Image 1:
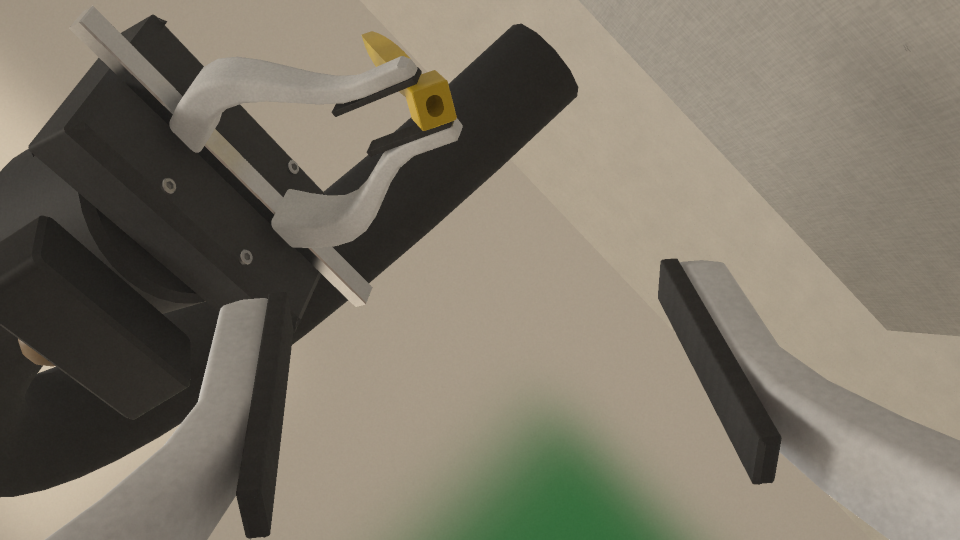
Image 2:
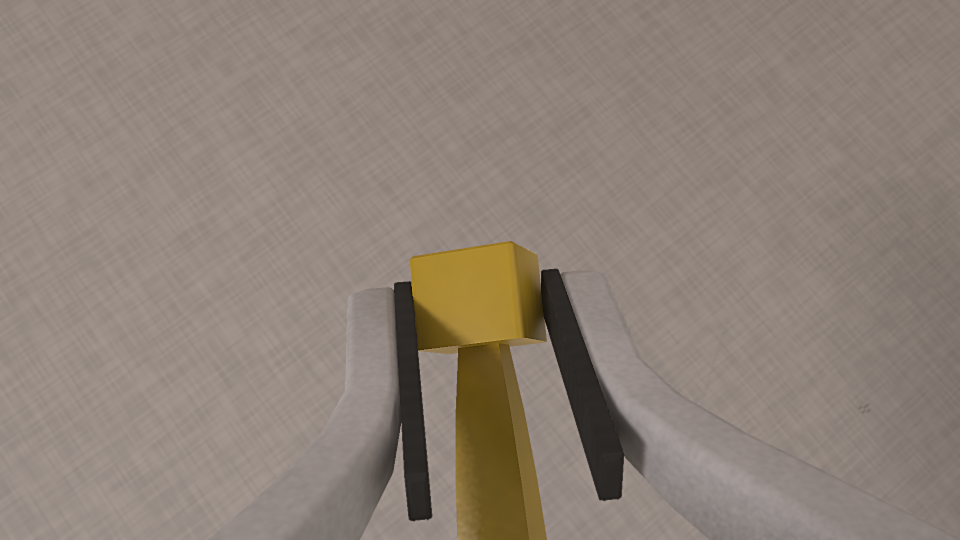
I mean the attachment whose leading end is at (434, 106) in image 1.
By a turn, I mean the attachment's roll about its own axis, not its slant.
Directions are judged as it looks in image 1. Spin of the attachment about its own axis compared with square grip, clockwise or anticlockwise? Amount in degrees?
22.0° clockwise

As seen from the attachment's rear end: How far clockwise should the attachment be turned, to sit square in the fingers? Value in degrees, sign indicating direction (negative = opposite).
+22.0
